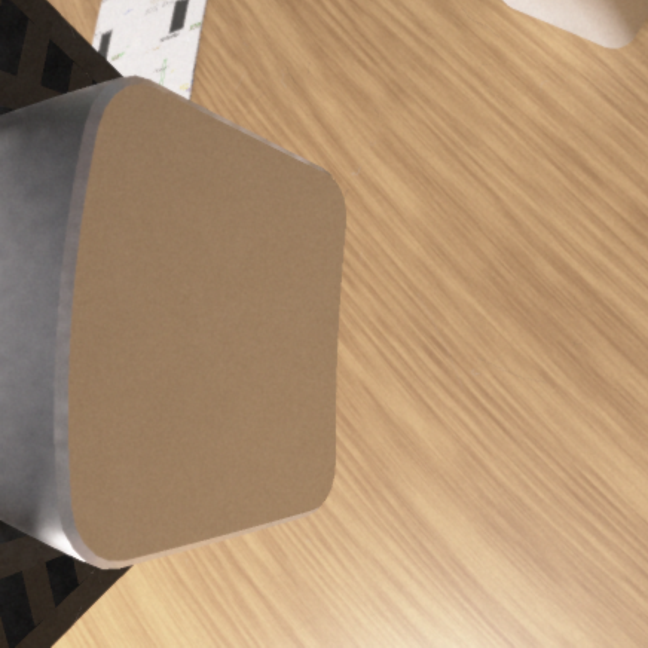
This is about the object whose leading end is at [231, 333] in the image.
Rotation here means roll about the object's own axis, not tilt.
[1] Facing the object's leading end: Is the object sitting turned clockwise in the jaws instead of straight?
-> yes
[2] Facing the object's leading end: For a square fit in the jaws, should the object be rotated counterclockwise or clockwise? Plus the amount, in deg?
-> counterclockwise, 5.0 degrees
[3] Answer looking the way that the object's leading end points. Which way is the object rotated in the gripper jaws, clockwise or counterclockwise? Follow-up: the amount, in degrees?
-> counterclockwise, 5.0 degrees
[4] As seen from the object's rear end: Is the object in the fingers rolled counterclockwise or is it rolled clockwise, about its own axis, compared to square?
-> counterclockwise
